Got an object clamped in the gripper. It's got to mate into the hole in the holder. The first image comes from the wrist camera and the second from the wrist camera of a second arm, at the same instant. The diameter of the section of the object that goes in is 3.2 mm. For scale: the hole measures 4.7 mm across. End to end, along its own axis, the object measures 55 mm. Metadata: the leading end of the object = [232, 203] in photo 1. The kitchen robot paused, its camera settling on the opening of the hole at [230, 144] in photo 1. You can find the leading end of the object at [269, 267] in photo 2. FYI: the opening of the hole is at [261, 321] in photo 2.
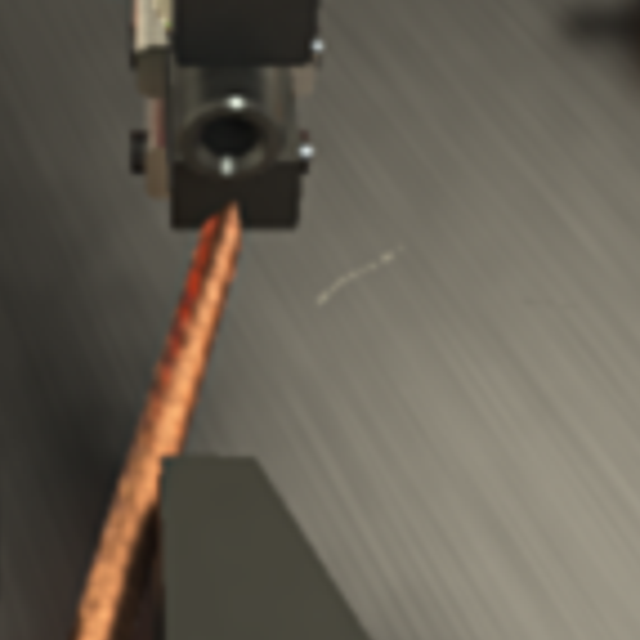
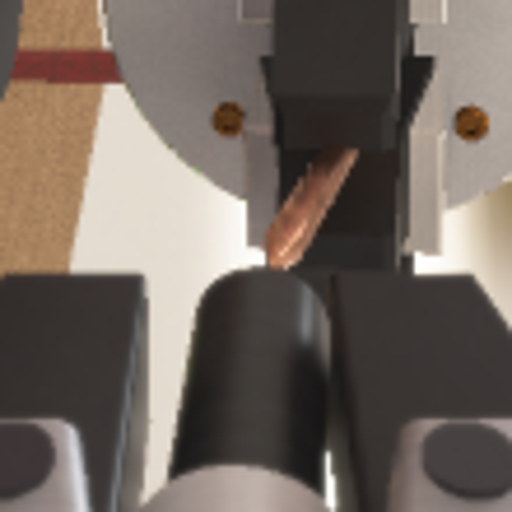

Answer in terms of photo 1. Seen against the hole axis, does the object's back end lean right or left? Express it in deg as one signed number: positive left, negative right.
12.7
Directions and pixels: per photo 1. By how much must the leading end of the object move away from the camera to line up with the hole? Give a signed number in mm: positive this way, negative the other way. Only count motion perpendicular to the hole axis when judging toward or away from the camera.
0.3
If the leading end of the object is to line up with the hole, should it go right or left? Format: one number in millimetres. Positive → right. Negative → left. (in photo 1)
0.3
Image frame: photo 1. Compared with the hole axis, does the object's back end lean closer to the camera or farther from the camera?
closer
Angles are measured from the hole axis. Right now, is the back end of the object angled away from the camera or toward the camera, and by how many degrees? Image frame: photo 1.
Toward the camera, 10.8 degrees
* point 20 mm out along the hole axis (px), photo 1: [247, 338]
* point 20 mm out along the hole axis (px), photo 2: [273, 172]
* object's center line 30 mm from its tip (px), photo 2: [333, 163]
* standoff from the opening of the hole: 6.9 mm
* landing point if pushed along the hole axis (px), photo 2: [264, 326]
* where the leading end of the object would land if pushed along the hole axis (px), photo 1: [227, 142]
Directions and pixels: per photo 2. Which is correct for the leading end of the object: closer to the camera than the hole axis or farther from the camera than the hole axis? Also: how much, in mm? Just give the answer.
farther, 0.3 mm
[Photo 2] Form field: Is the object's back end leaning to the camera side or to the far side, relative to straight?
The back end leans 13.2° to the far side.
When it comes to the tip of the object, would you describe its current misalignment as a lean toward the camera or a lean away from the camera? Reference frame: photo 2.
Toward
